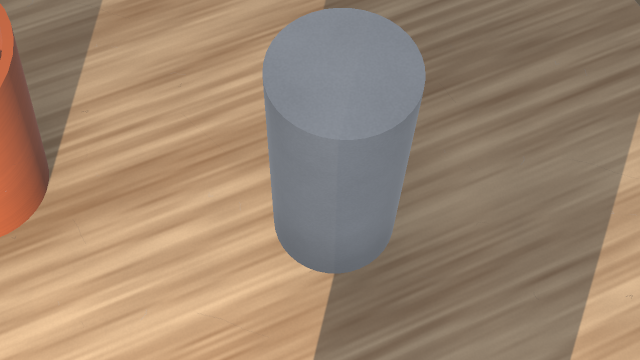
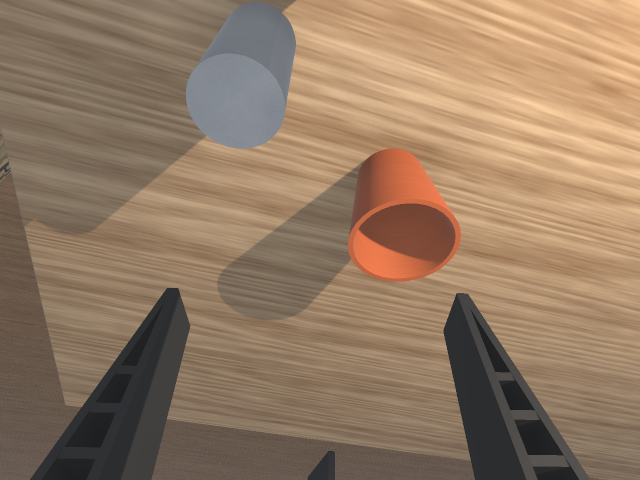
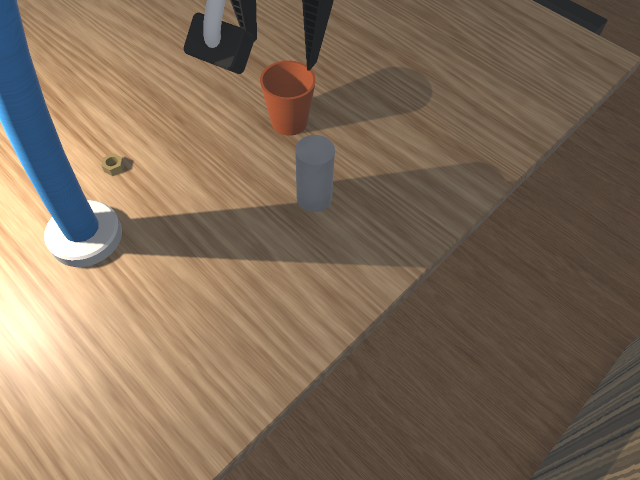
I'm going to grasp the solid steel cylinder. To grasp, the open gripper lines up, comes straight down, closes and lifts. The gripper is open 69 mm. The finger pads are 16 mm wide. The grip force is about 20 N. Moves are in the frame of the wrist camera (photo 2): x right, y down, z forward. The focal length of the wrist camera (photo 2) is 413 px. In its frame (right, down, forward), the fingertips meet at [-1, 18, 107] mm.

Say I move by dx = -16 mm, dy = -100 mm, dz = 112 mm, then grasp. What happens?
A finger hits the solid steel cylinder on the way in.
